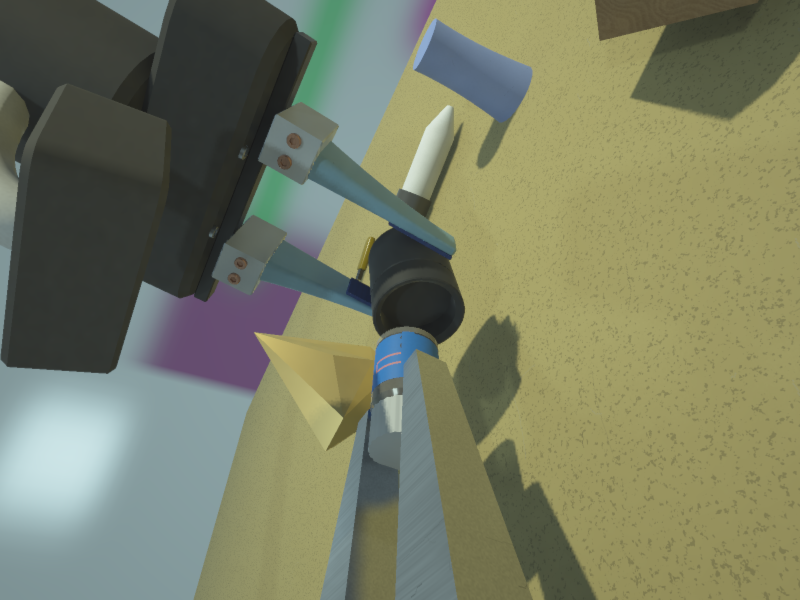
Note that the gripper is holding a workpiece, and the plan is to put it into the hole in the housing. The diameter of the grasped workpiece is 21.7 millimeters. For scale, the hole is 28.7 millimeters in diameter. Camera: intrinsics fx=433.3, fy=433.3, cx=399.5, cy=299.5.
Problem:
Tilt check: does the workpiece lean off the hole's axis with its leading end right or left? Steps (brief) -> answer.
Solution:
Leading end at (407, 344)
10 mm back along its center line: (406, 366)
If it were straight, that would be at (410, 365)
The difference has a component of 4.0 px left
At about 2.98 px/mm, that's 4.0 / 2.98 = 1.3 mm
Its back end leans asin(1.3 / 10) = 7° that way, so its leading end points right
Final answer: right
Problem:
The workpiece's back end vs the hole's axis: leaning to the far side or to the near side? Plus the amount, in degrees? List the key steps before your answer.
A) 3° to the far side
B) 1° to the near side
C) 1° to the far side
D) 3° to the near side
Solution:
If it were straight, the workpiece would be seen about 43° from end-on
It's seen about 46° from end-on
Its back end leans 46 - 43 = 3° to the far side, so its leading end points to the near side
Final answer: A
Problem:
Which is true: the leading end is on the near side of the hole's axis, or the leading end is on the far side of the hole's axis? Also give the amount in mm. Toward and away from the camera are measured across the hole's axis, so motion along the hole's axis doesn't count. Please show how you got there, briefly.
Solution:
Leading end at (407, 344), hole at (419, 316)
Gap along the axis ≈ 12.9 mm
Pushed straight in, it lands at (403, 321)
Its miss has a component of 2.6 px to the far side
Scale that way ≈ 2.05 px/mm
Offset = 2.6 / 2.05 = 1.3 mm
Final answer: 1.3 mm to the far side
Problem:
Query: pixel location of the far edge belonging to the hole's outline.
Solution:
(423, 343)
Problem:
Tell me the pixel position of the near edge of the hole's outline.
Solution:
(413, 285)
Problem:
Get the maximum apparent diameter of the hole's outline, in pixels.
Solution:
76
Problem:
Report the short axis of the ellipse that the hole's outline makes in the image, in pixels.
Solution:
59
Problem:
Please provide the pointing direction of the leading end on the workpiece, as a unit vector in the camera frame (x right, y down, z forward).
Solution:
[0.03, -0.65, 0.76]
